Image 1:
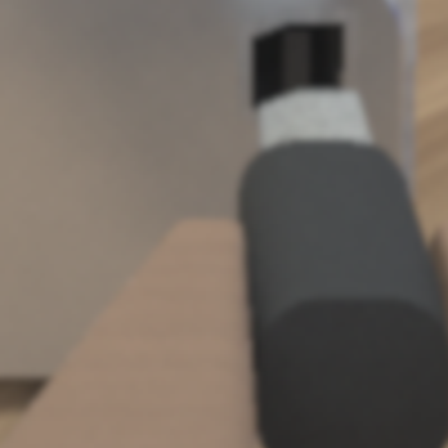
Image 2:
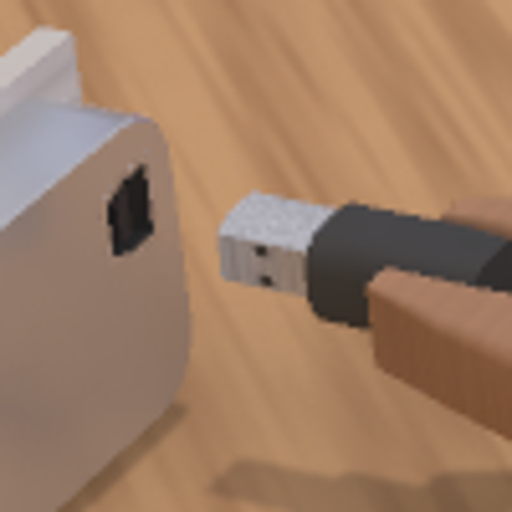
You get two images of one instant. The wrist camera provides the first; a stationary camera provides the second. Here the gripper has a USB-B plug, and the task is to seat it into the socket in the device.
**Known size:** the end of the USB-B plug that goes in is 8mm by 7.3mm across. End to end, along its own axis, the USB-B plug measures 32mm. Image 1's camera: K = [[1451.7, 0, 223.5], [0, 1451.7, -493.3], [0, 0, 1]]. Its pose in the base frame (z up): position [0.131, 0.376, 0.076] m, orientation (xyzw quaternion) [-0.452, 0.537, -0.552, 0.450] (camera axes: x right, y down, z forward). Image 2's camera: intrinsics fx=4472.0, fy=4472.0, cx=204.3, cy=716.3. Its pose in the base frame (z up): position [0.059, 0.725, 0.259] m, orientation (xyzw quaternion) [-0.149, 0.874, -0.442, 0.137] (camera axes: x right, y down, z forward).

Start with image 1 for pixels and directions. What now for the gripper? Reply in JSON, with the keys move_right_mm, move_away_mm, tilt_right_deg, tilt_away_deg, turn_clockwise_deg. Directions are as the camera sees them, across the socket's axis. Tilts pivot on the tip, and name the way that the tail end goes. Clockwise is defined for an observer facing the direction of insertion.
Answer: {"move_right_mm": 0.2, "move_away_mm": -0.2, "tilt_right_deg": 0, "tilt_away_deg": 0, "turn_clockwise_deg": 0}
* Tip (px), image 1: (307, 142)
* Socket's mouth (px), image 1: (297, 72)
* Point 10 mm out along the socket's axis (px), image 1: (306, 120)
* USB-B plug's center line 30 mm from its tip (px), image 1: (351, 372)
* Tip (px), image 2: (235, 240)
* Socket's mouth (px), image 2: (129, 214)
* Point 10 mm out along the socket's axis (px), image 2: (207, 231)
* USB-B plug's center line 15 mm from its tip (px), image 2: (357, 265)
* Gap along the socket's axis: 1.36 cm
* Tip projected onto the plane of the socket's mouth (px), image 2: (128, 217)
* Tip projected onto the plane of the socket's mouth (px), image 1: (294, 75)
